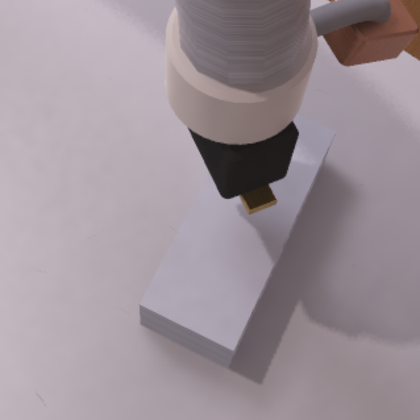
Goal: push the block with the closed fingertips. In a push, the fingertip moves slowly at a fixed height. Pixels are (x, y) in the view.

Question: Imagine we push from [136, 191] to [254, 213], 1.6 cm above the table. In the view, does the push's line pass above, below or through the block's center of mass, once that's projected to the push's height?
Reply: Above it

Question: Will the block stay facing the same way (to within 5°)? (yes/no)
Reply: no
